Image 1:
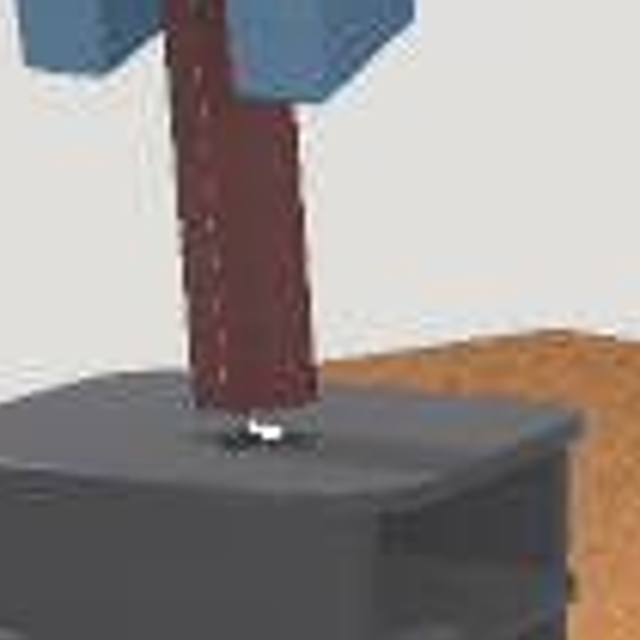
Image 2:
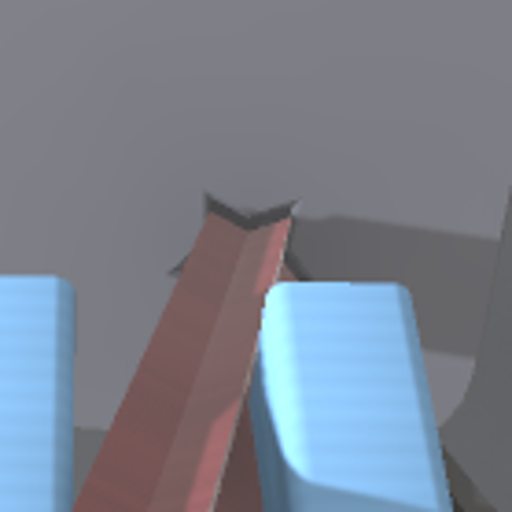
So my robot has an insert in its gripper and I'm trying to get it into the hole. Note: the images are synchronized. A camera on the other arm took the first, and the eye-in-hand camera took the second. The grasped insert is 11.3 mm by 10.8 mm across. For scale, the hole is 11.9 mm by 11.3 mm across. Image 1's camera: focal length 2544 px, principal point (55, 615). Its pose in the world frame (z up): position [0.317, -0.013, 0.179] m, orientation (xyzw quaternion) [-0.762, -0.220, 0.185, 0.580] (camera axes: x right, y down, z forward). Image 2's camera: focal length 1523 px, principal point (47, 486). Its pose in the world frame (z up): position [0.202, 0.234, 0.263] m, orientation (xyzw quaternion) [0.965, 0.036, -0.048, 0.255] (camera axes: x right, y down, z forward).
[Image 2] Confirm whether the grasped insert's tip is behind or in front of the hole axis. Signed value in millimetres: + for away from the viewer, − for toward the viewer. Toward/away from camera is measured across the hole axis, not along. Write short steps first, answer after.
Image 2: tip at (245, 268), hole at (245, 257)
Image 1: tip at (259, 408), hole at (259, 439)
Let g be the gap along the axis, d the offset away from image 2's camera, and s the offset to the right in image 2
s ≈ 0.0 mm
In image 2 it looks 0.9 mm out along the axis: 0.36 g + 0.93 d = 0.9
In image 1 it looks 2.8 mm out along the axis: 0.98 g - 0.18 d - 0.07 s = 2.8
Solving: g = 2.8 mm, d = -0.1 mm
Final answer: -0.1
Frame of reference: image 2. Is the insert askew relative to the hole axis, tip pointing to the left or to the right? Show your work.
Tip at (245, 268)
30 mm back along its center line: (199, 401)
If it were straight, that would be at (245, 427)
The difference has a component of 45.3 px to the left
At about 14.42 px/mm, that's 45.3 / 14.42 = 3.1 mm
Its tail end leans asin(3.1 / 30) = 6° that way, so its tip points to the right
Final answer: right
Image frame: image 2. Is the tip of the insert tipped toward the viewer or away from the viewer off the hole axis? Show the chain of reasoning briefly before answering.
Tip at (245, 268)
30 mm back along its center line: (199, 401)
If it were straight, that would be at (245, 427)
The difference has a component of 24.7 px toward the viewer
At about 12.92 px/mm, that's 24.7 / 12.92 = 1.9 mm
Its tail end leans asin(1.9 / 30) = 4° that way, so its tip points away from the viewer
Final answer: away
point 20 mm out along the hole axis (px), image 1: (258, 215)
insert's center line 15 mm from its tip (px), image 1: (245, 240)
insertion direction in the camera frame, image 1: [0.03, 0.97, 0.26]
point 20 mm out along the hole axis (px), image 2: (245, 351)
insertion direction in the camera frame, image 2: [0.11, -0.49, 0.87]
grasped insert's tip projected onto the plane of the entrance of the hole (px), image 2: (245, 257)
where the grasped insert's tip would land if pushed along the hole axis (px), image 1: (259, 438)
